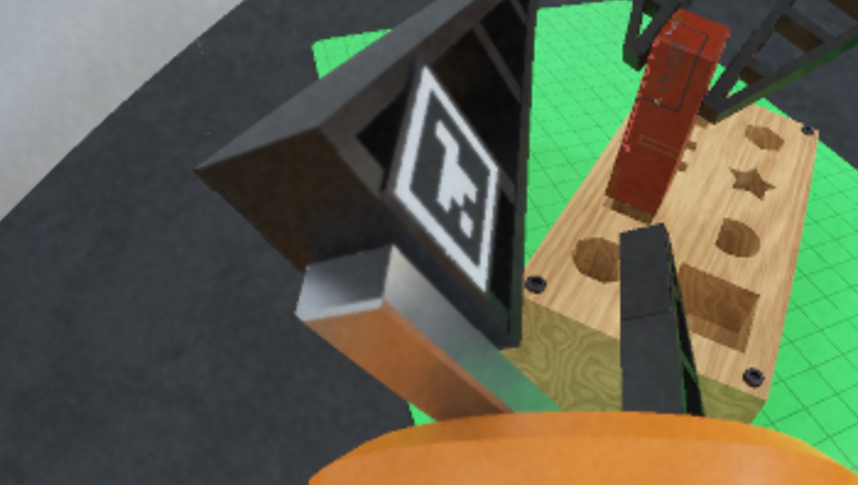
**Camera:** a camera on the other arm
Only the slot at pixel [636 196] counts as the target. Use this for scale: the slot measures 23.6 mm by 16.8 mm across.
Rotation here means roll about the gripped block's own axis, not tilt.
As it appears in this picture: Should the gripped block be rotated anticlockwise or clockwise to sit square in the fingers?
Clockwise

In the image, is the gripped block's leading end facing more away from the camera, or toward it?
Away
